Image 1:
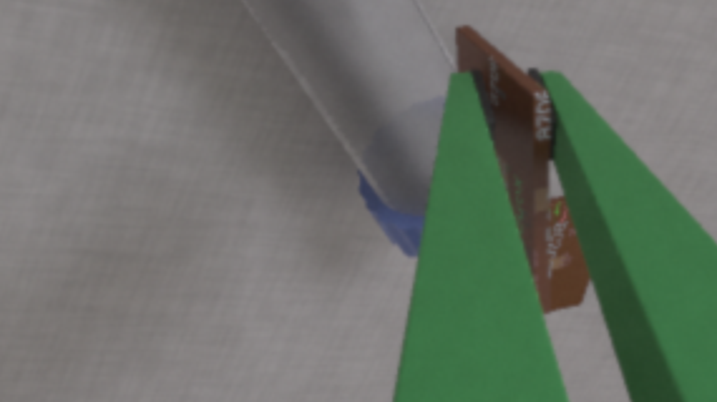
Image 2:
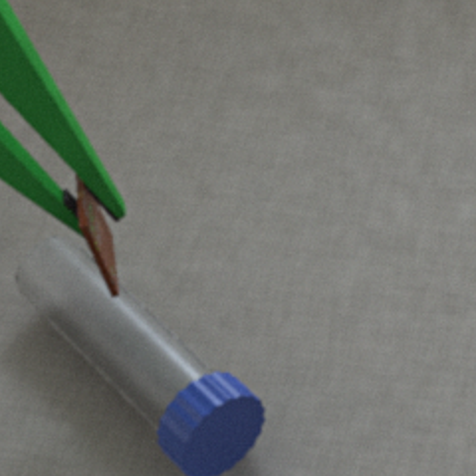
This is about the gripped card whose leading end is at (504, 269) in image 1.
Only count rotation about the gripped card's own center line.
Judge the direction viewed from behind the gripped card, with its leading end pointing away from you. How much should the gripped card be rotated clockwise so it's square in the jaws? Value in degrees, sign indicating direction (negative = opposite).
+16
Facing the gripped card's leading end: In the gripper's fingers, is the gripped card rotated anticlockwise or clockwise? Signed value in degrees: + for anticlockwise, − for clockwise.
-16
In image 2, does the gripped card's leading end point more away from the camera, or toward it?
toward
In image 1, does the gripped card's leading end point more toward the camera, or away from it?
away
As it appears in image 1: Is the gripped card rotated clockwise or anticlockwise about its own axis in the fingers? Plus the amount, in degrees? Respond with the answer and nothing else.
16° anticlockwise
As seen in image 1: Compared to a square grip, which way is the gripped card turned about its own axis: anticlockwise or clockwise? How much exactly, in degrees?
16° anticlockwise
